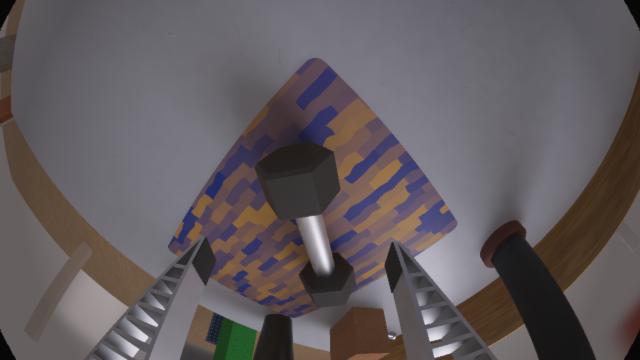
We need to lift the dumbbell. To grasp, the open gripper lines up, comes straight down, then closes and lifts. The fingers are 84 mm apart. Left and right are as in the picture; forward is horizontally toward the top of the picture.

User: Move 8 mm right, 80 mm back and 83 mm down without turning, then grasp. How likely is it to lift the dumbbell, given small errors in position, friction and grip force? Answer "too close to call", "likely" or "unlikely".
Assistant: unlikely

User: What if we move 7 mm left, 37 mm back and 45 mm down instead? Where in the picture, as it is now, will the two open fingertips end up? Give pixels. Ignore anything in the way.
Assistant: (239, 238) and (354, 241)

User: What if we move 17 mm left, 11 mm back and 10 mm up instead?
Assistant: (184, 274) and (351, 288)

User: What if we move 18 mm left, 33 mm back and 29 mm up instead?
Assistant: (188, 322) and (347, 340)

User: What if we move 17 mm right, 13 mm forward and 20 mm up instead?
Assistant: (224, 268) and (445, 265)
